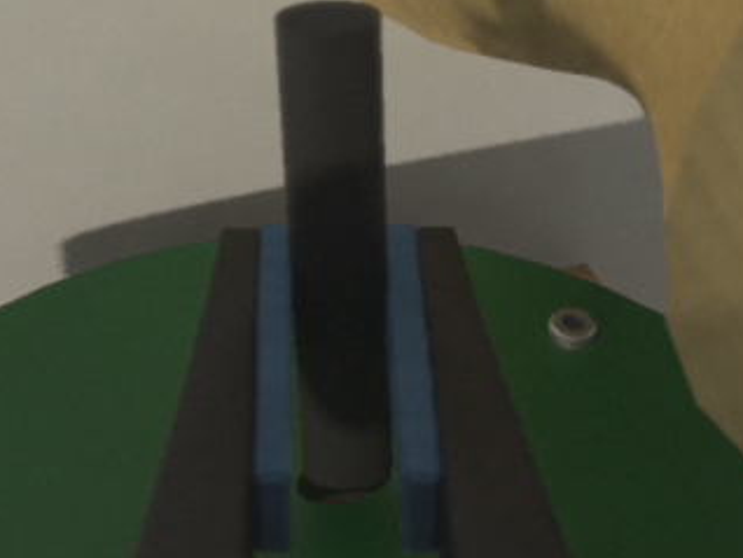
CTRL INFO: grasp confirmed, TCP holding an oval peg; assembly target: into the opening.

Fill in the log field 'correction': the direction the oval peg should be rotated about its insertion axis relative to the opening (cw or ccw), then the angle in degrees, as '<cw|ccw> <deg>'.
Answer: ccw 17
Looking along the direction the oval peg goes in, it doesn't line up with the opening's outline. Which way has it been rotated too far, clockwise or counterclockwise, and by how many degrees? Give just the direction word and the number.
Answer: clockwise 17
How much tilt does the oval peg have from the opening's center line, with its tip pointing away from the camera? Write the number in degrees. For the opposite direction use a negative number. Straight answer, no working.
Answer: 4
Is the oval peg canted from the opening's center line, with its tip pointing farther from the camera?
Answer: Yes
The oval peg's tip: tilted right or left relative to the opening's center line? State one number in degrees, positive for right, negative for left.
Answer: 1
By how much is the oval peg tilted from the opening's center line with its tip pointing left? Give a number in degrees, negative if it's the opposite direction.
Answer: -1
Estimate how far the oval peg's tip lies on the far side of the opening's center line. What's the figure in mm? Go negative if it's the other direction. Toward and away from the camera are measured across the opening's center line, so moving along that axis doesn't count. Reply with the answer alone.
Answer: -1.0
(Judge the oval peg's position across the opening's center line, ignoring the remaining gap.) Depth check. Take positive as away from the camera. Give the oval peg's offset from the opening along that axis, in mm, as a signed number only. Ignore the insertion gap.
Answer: -1.0
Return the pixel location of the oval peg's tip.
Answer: [348, 468]
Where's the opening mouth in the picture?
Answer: [344, 477]
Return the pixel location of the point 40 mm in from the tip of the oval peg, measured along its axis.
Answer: [330, 88]
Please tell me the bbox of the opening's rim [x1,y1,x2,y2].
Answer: [296, 453, 392, 502]
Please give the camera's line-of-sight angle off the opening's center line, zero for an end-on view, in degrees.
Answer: 43 deg
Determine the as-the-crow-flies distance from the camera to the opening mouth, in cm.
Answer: 15.3 cm
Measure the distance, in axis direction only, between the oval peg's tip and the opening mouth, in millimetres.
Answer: 2.2 mm
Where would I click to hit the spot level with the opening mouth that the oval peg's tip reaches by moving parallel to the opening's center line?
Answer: [348, 487]
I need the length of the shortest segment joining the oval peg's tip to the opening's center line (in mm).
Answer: 1.1 mm
